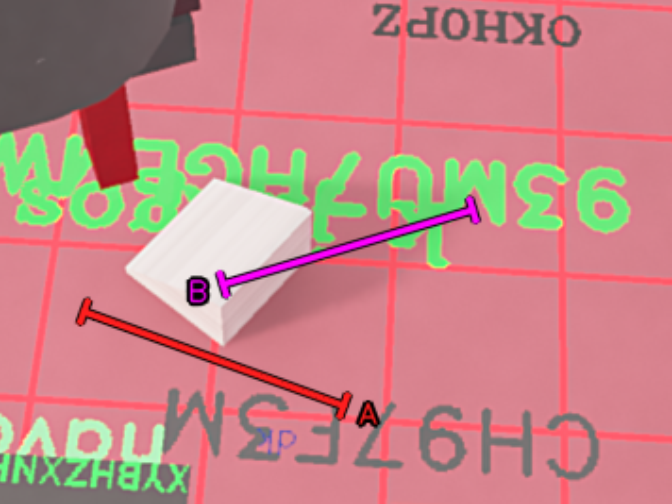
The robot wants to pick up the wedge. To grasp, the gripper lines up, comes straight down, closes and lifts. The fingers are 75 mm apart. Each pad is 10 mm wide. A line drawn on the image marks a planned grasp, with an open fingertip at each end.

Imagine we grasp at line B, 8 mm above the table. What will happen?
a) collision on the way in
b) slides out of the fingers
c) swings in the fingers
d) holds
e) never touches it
a
